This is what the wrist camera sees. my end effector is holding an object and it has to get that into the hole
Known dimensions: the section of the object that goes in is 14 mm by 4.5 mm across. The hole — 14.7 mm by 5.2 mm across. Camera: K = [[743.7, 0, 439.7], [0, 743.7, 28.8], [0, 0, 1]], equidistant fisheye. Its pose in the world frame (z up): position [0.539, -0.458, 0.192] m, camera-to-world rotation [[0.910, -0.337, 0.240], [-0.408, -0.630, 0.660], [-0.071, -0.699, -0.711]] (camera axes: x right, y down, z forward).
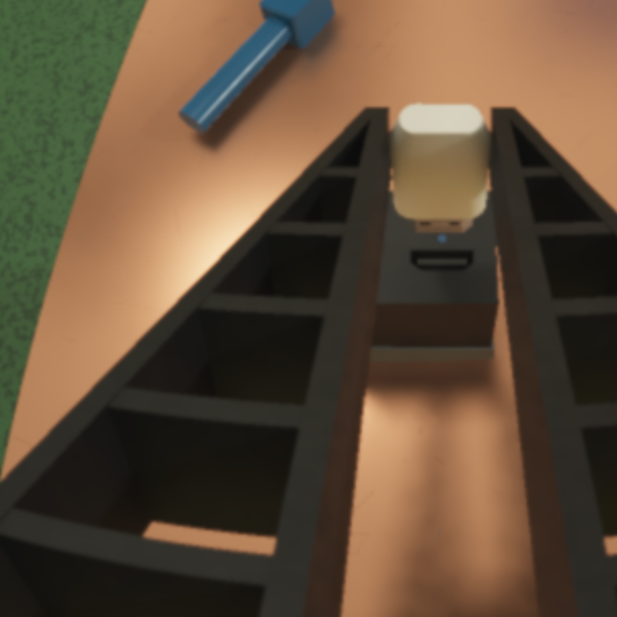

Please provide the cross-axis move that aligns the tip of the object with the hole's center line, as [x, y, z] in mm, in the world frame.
[-0.4, -2.2, 0.0]
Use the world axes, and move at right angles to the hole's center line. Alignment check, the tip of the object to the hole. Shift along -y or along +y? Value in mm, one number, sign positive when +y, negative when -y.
-2.2
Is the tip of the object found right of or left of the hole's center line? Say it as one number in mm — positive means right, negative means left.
-0.6
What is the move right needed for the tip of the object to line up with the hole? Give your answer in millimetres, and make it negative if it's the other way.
0.6
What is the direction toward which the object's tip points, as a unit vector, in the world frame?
[-0.07, 0.03, -1.00]
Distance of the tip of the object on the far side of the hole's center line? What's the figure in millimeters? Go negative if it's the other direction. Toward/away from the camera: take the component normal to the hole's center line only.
2.2
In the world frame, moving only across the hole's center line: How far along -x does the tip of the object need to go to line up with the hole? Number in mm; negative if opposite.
0.4
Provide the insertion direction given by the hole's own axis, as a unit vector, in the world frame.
[-0.07, 0.03, -1.00]
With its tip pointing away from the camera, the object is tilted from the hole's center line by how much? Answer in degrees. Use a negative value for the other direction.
0
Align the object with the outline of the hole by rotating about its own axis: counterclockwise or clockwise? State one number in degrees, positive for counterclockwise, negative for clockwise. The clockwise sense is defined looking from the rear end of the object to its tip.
0
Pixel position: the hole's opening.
(442, 259)
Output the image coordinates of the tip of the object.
(439, 224)
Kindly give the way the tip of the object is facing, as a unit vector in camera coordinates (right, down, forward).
[0.00, 0.70, 0.71]
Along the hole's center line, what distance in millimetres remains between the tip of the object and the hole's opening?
13.0 mm
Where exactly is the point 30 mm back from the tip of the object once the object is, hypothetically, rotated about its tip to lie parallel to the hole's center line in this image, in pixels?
(439, 144)
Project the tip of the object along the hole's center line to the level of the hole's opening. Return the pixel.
(439, 251)
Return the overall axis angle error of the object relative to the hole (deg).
0°
